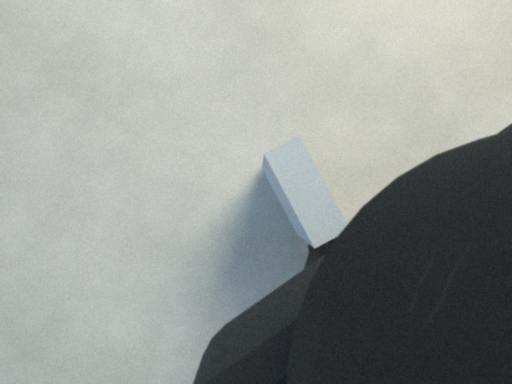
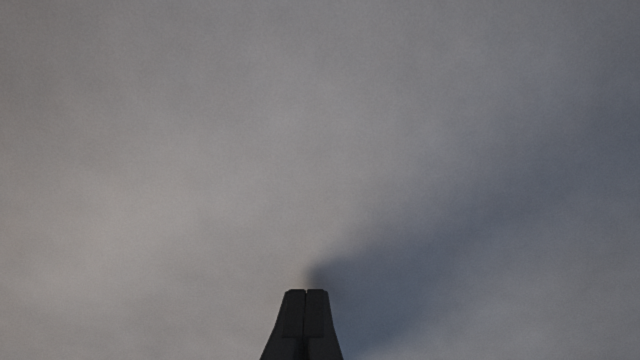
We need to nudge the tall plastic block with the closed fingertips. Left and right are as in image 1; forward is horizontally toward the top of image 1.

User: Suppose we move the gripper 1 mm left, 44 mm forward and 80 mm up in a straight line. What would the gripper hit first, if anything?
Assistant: The tall plastic block
